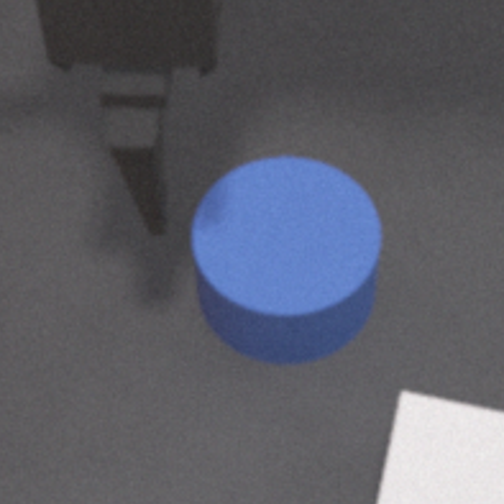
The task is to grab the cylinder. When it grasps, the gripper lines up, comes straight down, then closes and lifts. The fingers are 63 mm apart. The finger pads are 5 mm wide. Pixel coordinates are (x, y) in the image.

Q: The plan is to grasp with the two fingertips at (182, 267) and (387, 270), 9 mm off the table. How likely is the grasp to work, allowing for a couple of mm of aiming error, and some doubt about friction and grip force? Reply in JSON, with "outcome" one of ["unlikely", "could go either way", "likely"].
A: {"outcome": "likely"}
